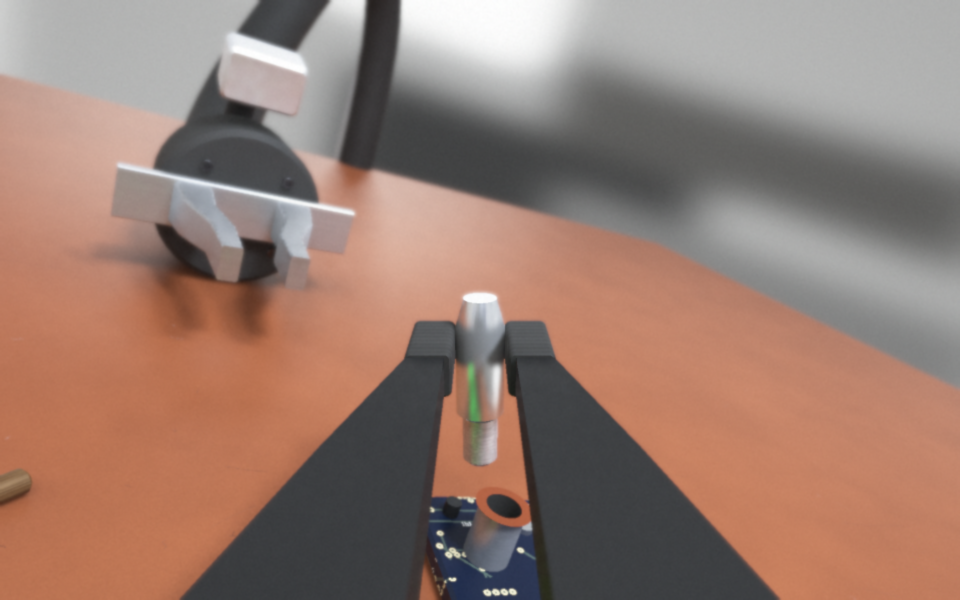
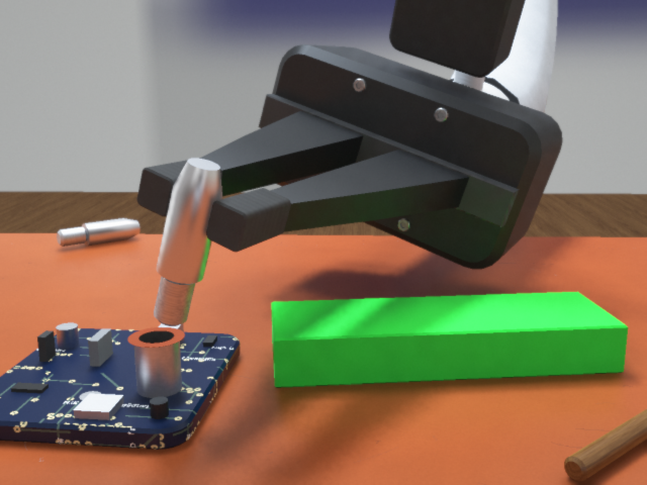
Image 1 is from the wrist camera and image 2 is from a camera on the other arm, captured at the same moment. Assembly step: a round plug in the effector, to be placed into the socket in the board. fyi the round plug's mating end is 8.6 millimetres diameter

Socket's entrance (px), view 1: (504, 506)
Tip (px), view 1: (480, 460)
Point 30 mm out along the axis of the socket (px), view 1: (544, 402)
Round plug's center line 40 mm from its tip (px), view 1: (480, 309)
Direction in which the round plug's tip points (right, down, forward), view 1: [0.00, 0.96, 0.29]
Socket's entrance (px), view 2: (156, 337)
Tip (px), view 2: (169, 320)
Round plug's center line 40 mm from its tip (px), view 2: (201, 175)
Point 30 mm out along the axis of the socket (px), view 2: (149, 228)
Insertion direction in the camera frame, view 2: [0.00, 0.97, 0.24]
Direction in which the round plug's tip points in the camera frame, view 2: [-0.27, 0.89, 0.36]
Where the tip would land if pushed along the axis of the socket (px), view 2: (171, 348)
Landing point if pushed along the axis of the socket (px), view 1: (470, 485)
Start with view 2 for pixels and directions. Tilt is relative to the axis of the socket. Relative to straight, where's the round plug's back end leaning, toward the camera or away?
It's leaning toward the camera.
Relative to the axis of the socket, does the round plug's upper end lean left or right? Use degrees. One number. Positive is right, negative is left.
+13
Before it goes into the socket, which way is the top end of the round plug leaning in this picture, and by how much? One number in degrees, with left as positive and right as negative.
-13°
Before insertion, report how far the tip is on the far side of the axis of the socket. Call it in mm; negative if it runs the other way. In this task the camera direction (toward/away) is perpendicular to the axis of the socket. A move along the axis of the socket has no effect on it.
-9.4
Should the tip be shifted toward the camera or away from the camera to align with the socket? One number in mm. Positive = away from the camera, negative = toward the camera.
+9.4
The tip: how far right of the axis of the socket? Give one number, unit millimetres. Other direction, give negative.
+3.6
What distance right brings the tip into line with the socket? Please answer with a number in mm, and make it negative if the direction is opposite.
-3.6
